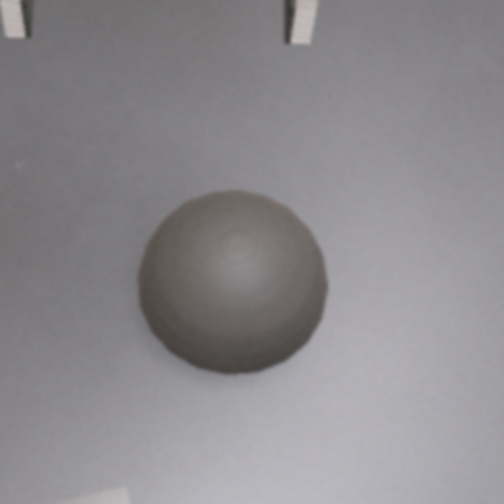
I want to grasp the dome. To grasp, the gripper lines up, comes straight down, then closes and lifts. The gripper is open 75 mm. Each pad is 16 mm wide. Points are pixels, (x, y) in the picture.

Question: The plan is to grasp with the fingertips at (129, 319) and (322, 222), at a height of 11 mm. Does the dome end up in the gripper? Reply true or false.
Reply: true
